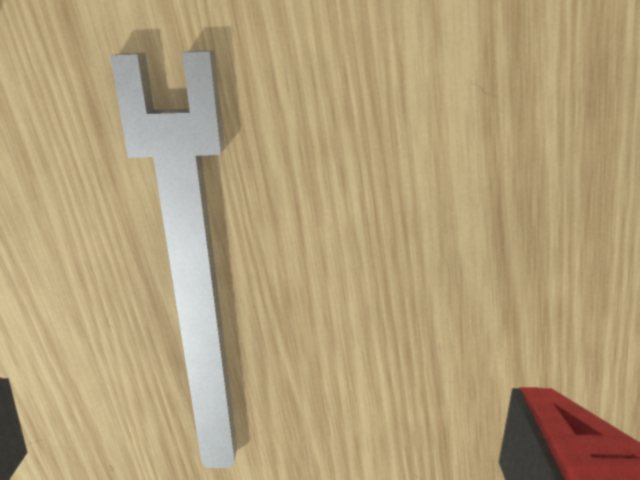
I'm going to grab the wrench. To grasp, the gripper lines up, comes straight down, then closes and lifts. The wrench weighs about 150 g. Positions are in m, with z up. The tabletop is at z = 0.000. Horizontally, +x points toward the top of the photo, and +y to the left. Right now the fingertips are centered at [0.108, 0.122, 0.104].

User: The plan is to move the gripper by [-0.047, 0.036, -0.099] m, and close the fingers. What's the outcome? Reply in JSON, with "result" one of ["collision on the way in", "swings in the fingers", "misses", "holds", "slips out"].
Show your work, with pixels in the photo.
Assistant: Open fingertips: [88, 331] and [307, 335]
Their height above the table: 0.005 m
Way in: clear.
The fingers overlap it by 0.003 m from their tips.
Width at the pads: 0.013 m
Once gripped, the pads press on it head-on.
Weight: about 150 g
Center of mass: [193, 270], 0.025 m horizontally from the middle of where it's gripped
The pads can hold that.
Answer: {"result": "holds"}
